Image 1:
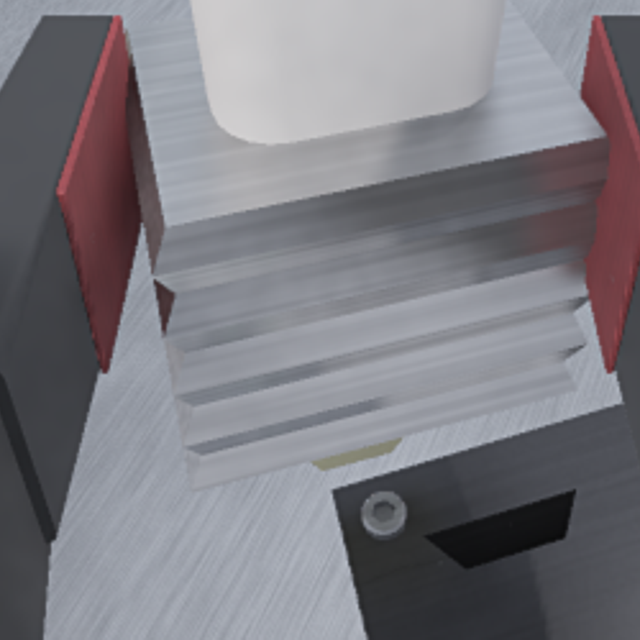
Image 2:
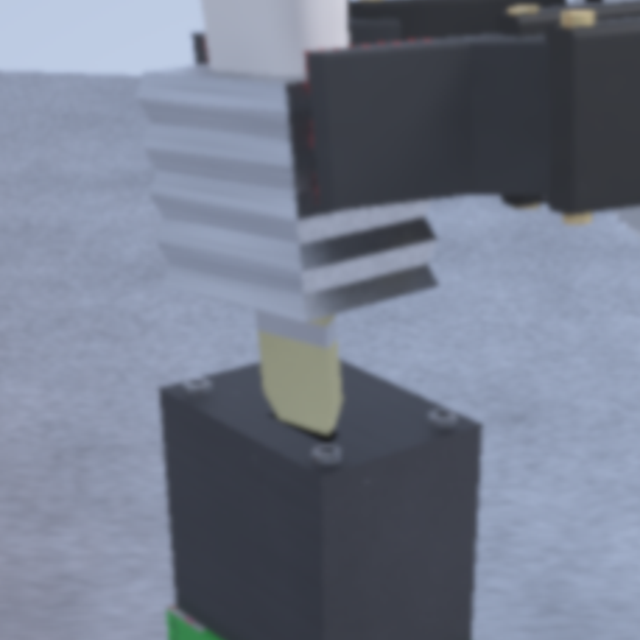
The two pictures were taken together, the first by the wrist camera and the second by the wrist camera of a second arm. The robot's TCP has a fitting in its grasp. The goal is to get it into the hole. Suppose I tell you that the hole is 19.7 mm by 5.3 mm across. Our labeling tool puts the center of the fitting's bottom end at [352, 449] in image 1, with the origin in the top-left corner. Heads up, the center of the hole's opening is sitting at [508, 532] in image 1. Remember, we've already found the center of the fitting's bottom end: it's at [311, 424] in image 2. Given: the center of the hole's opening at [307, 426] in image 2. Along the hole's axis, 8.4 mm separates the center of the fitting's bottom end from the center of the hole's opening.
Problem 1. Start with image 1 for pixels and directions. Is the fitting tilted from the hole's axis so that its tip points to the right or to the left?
left
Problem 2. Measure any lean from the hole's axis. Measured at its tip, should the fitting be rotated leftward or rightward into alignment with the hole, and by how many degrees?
Rightward, 6°
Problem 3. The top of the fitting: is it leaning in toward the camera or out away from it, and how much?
Out away from the camera, 2 degrees
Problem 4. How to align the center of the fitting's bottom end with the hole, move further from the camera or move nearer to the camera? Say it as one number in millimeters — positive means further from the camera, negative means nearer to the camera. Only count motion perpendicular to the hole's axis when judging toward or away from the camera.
-7.8
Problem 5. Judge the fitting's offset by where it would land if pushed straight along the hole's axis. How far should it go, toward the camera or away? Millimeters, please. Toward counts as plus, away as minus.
+7.8 mm
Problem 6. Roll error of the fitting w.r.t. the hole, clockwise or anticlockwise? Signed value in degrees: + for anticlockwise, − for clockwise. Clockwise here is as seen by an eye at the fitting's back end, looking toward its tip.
+2
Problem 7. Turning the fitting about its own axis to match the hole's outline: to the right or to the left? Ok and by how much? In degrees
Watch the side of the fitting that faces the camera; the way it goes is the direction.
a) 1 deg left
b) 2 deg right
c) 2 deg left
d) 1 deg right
c
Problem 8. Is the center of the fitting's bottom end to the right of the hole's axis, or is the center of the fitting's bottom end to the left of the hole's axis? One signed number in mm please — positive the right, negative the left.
-17.3
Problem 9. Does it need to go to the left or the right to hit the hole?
right
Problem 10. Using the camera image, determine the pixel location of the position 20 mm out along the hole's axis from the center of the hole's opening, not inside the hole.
[506, 442]
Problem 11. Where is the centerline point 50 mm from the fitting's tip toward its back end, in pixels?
[351, 140]
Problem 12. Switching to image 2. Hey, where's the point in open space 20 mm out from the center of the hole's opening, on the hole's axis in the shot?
[305, 322]
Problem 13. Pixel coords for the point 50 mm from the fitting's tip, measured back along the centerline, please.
[283, 118]
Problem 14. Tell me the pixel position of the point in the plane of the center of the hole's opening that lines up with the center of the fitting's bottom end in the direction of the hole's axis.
[311, 468]
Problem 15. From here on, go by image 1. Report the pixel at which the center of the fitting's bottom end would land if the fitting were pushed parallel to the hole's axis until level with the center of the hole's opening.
[360, 485]
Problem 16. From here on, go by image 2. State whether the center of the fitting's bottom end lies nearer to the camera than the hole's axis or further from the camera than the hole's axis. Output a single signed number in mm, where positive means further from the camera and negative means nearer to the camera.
-19.0
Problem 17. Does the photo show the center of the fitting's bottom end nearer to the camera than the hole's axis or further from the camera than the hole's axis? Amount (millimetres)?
nearer, 19.0 mm
